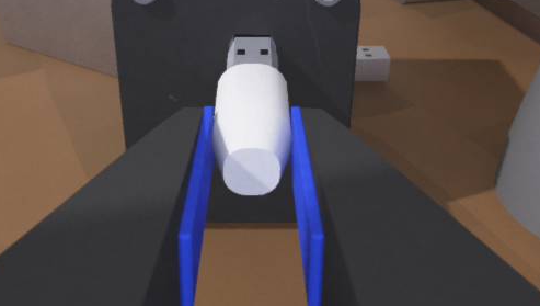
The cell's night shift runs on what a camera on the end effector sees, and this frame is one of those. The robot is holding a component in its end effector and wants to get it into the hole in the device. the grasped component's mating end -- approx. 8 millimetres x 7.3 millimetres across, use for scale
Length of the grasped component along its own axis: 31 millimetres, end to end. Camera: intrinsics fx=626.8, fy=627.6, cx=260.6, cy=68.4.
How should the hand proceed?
It's lined up and straight, so slide it straight in.
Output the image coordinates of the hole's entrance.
(252, 57)
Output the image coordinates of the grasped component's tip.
(252, 57)
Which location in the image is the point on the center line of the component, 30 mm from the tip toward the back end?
(251, 166)
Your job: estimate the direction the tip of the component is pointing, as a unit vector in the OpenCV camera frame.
[-0.01, -0.46, 0.89]
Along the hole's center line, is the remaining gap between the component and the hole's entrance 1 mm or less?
yes
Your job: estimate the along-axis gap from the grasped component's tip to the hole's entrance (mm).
0.2 mm
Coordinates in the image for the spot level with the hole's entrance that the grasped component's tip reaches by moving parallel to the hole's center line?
(252, 56)
